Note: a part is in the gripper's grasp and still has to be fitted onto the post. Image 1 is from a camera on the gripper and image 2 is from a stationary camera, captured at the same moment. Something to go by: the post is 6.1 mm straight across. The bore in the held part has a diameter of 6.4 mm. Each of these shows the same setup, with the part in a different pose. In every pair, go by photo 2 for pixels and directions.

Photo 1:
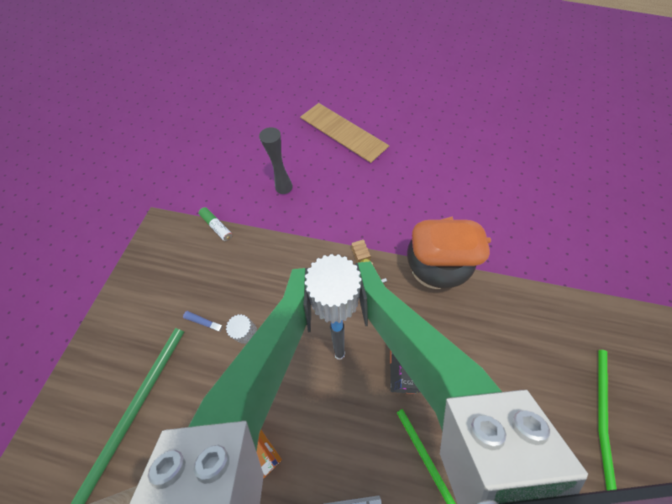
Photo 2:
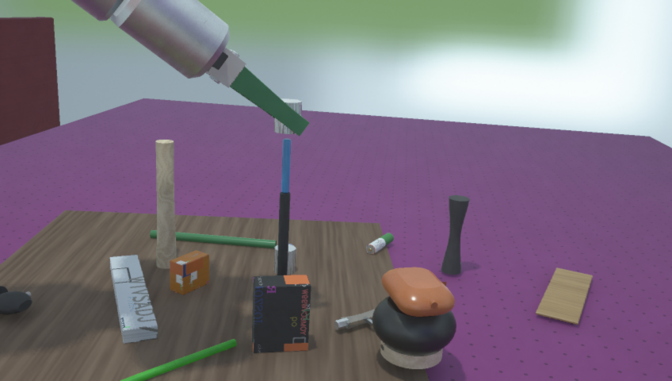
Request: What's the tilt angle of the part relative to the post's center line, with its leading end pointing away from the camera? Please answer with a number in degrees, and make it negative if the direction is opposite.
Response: 0

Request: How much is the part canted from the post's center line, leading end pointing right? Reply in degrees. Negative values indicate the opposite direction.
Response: 0

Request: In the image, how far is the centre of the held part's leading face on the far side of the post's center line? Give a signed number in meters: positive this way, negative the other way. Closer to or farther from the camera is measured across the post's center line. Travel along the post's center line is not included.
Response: 0.000

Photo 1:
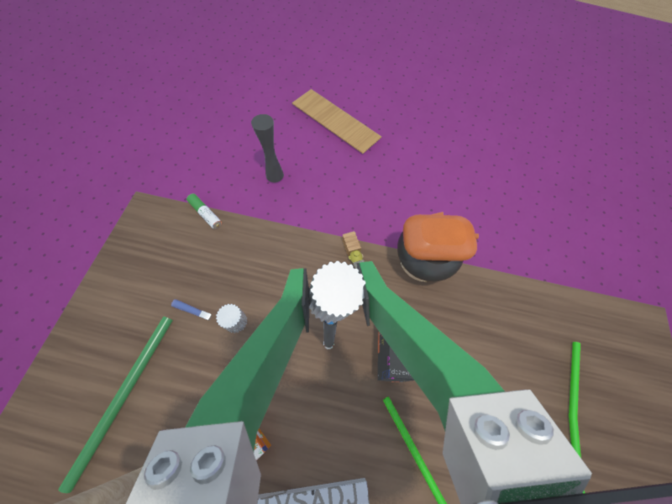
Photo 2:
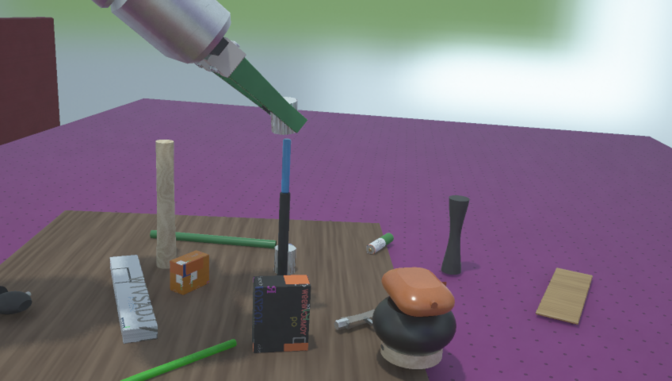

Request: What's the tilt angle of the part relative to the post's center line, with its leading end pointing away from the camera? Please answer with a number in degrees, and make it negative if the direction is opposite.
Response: 8

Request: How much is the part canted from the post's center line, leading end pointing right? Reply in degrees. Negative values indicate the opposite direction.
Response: 4

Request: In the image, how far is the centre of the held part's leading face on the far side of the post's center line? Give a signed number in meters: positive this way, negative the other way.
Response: 0.000

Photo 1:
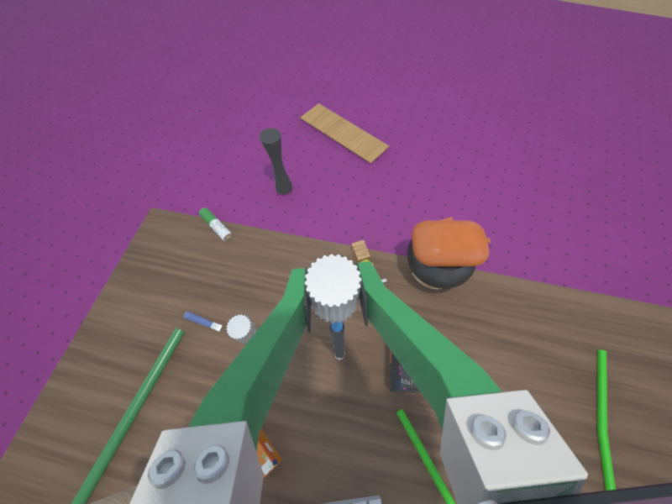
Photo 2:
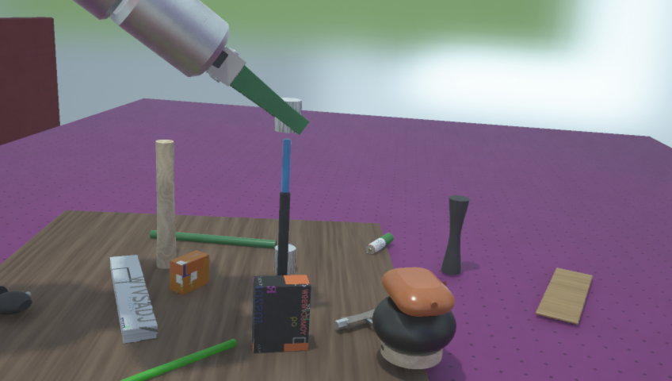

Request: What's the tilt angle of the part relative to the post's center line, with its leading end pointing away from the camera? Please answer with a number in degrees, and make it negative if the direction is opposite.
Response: 0

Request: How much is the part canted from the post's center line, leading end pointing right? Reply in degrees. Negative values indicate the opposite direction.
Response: 0

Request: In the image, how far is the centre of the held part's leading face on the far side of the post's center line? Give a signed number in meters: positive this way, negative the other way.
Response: 0.000

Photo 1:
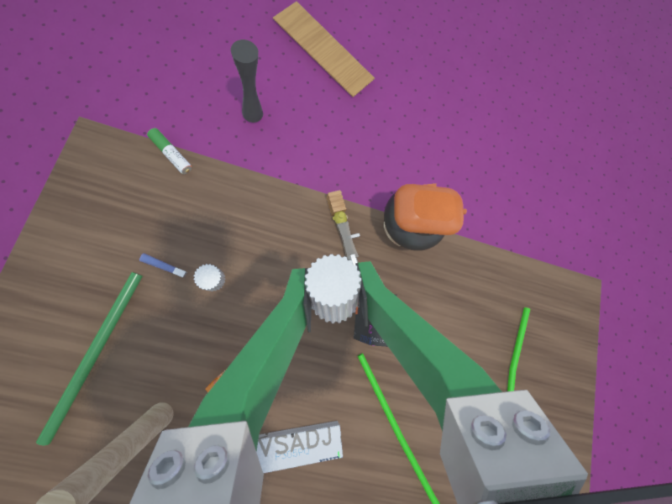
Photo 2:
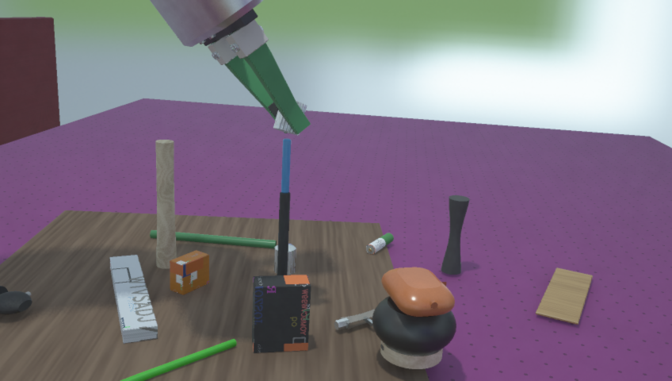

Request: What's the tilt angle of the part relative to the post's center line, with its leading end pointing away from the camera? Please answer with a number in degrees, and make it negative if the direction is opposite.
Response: -15

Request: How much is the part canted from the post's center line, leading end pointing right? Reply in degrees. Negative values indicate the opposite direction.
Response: -13

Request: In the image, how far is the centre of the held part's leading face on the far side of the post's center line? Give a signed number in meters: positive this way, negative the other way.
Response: 0.003

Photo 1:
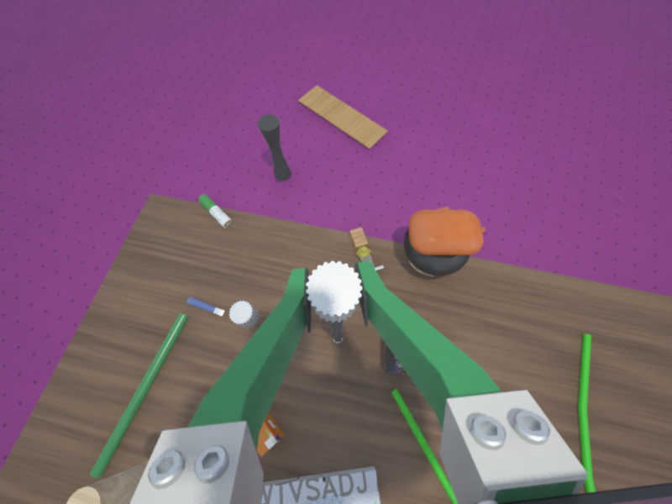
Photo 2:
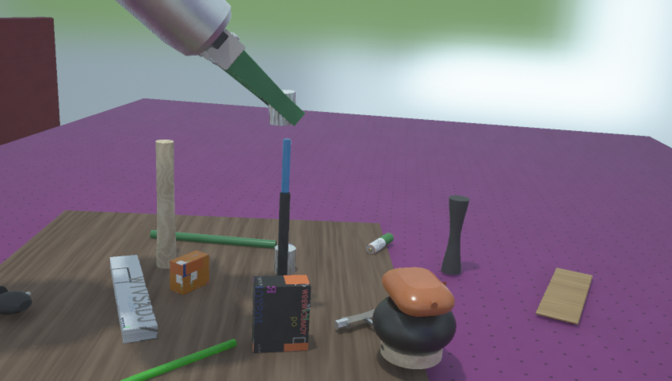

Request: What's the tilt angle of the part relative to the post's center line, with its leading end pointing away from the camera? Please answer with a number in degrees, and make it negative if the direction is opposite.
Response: 2

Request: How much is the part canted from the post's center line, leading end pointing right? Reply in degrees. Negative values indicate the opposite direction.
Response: 4

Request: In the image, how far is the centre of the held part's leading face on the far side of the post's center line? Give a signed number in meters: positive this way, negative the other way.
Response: -0.001
